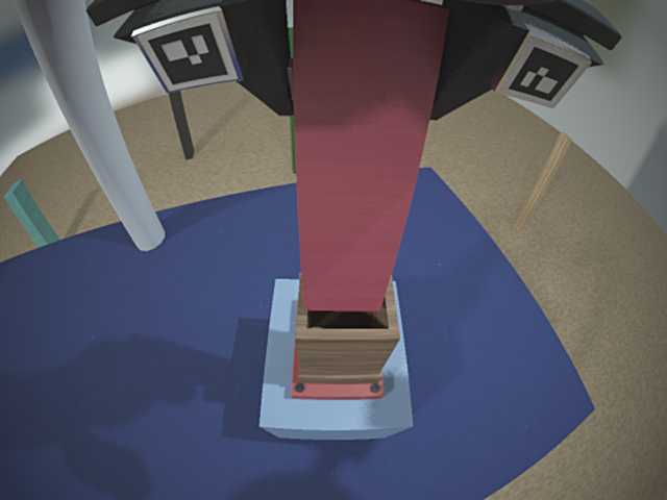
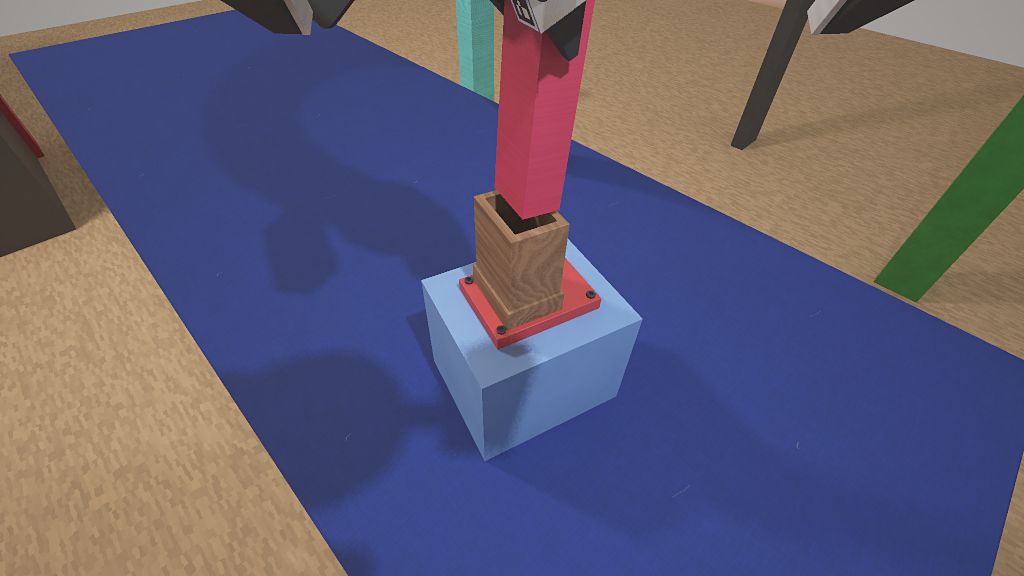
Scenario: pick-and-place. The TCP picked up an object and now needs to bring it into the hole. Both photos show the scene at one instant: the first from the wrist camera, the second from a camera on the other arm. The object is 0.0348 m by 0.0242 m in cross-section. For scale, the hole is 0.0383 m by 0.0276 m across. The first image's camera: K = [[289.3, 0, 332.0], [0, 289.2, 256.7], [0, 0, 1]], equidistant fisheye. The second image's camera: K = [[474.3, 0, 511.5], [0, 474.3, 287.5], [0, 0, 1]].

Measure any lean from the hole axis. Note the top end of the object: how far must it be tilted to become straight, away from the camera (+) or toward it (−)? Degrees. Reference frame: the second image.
-2°
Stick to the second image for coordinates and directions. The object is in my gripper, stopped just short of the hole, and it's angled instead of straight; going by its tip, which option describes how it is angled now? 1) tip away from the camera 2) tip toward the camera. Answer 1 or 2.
2
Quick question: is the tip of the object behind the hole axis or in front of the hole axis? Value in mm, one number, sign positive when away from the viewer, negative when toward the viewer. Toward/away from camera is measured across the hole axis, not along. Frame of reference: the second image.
5.0
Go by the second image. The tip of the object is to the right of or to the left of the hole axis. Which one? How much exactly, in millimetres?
3.1 mm right
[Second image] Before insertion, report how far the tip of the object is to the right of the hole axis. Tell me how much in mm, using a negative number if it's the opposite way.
3.1
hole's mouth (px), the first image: (347, 303)
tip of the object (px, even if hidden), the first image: (341, 290)
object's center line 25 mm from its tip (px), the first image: (345, 255)
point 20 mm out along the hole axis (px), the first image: (351, 279)
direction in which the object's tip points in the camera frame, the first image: [-0.04, 0.68, 0.73]
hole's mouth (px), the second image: (520, 209)
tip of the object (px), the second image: (526, 199)
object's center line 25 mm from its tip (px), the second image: (530, 161)
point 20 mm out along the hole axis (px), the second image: (521, 180)
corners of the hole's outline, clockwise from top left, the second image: (484, 198), (525, 186), (557, 221), (514, 234)
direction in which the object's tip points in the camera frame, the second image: [-0.07, 0.71, 0.70]
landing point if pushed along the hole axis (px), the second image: (525, 204)
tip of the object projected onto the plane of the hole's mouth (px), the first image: (341, 294)
